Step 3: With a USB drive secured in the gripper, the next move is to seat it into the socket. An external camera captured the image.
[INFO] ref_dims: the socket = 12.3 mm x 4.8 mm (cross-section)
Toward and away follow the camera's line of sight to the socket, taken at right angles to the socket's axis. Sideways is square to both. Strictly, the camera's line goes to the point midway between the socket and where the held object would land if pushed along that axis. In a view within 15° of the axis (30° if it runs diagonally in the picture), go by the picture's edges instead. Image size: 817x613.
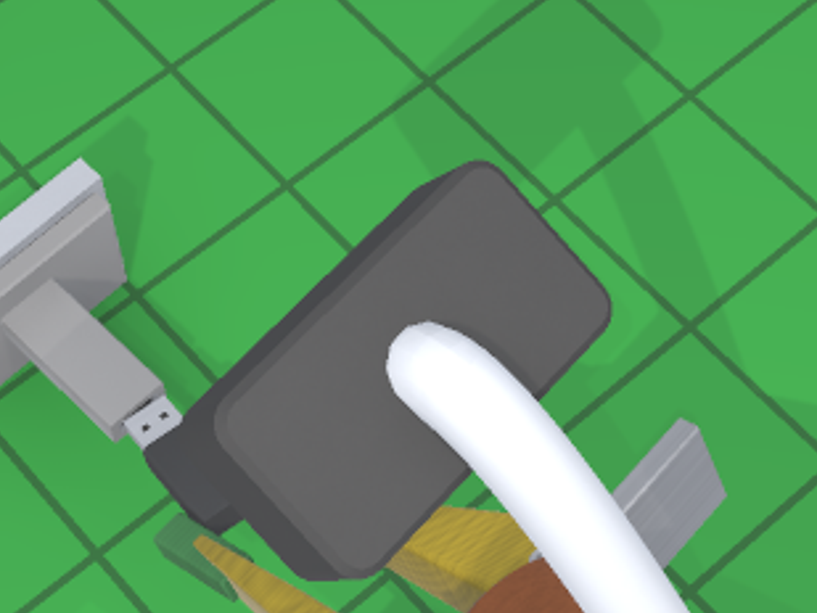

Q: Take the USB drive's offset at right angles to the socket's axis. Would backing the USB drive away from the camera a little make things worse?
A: No
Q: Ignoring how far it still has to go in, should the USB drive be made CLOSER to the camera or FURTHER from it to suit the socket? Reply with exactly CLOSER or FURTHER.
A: FURTHER
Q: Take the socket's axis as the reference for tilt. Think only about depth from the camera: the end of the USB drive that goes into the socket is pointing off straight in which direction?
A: Away from the camera
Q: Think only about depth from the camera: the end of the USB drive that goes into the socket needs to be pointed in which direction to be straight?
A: Toward the camera
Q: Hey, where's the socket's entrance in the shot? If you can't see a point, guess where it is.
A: [139, 412]
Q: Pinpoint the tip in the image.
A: [145, 413]
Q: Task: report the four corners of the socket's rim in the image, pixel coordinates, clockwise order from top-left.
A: [119, 425], [157, 392], [159, 401], [121, 433]
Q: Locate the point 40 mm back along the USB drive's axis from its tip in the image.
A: [231, 515]
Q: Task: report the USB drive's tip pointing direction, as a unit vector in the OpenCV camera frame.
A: [-0.57, -0.52, 0.64]
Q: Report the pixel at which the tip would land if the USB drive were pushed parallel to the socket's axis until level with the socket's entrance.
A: [136, 404]
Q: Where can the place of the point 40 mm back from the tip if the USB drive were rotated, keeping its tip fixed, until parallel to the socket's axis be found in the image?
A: [258, 522]
